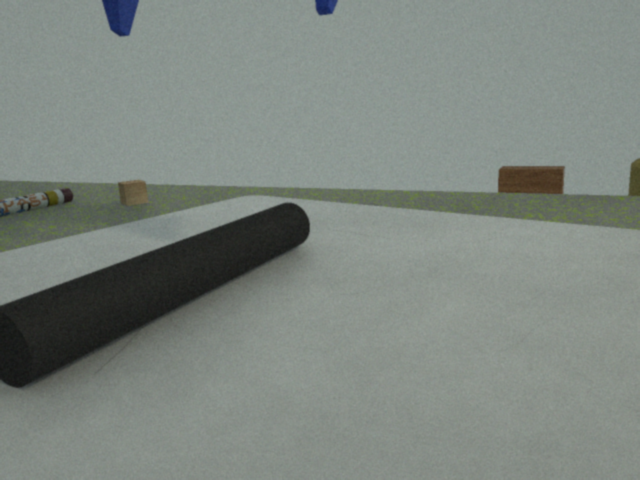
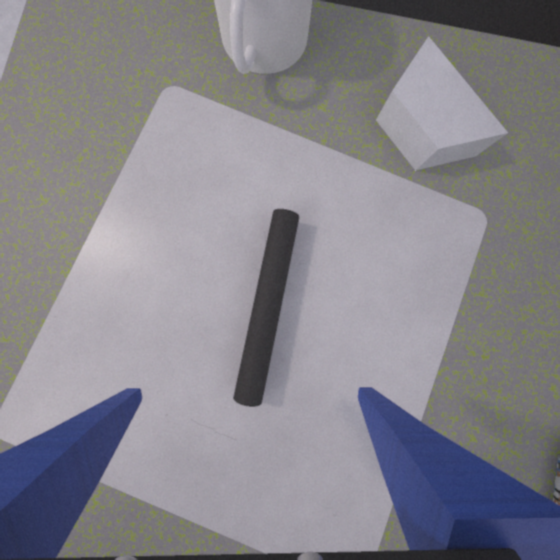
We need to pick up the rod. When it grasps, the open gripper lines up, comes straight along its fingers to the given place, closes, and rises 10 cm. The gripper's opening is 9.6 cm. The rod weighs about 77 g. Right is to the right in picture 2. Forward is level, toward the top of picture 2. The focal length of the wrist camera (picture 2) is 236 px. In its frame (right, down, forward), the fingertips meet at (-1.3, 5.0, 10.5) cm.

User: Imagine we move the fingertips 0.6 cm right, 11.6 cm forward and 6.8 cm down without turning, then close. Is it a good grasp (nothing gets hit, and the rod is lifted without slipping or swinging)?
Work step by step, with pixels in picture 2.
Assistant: Open fingertips: (206, 203) and (330, 205)
Their height above the table: 4.8 cm
Way in: clear.
Between the pads: nothing. They close 2.3 cm short of it.
Answer: No.
